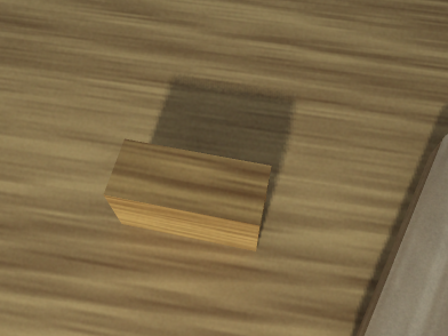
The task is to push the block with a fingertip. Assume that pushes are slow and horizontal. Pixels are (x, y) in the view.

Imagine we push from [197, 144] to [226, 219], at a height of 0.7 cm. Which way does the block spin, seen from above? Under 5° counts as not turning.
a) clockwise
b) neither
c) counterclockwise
a
